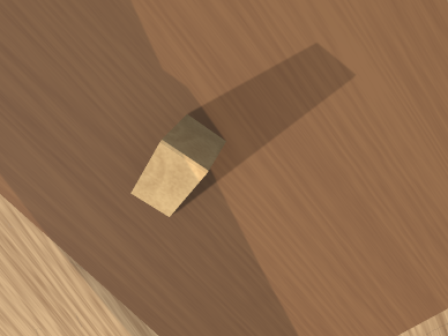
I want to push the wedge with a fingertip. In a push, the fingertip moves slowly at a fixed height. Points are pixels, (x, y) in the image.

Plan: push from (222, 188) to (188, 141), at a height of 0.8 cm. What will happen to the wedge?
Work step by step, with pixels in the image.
In the image, it goes mostly up.
The center of mass is at (179, 165). Projected to the push's height, it's at (183, 159).
The push's line passes right of the center of mass.
Pushing up, right of the center of mass, turns it counterclockwise.
Answer: It slides, and turns counterclockwise by about 35° (seen from above).
